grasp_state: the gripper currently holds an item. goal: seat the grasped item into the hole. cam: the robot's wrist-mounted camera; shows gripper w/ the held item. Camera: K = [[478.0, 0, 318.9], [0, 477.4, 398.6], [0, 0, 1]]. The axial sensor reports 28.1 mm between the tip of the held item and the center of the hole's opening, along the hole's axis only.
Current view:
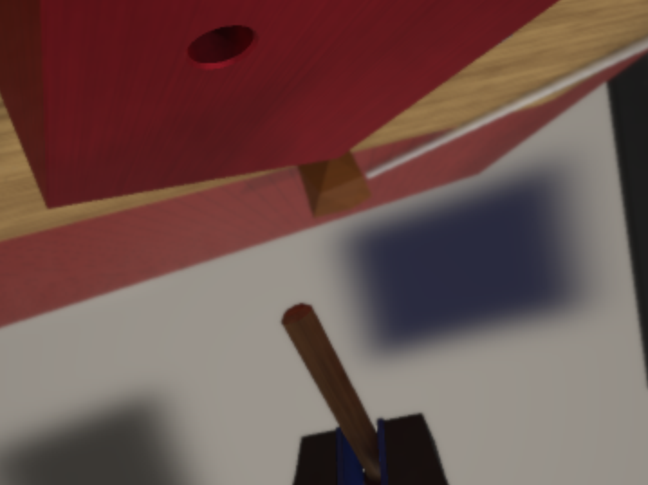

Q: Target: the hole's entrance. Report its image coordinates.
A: (222,48)
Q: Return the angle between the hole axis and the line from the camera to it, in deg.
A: 66°
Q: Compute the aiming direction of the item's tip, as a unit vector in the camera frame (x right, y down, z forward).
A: [-0.43, -0.75, -0.50]
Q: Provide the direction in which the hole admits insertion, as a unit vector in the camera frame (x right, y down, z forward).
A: [-0.29, -0.93, -0.23]
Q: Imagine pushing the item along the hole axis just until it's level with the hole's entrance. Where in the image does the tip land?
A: (233,110)
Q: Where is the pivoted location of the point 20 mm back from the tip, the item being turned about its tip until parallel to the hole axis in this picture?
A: (331,431)
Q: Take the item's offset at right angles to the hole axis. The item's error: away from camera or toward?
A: Away from the camera.
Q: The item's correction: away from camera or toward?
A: Toward the camera.
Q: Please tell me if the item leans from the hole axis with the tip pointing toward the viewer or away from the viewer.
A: Toward
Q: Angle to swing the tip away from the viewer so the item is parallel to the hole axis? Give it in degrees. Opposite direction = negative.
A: +17
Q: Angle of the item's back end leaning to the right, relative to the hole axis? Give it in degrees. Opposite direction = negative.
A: +11
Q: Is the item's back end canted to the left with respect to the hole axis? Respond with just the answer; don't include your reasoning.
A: No
